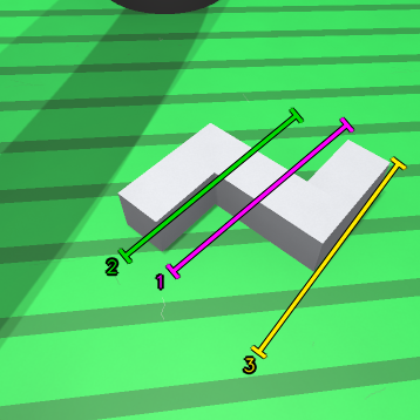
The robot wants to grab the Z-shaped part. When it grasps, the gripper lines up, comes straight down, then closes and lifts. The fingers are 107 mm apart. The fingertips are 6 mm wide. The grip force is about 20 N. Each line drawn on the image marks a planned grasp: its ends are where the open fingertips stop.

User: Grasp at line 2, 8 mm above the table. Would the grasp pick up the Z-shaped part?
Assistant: Yes.
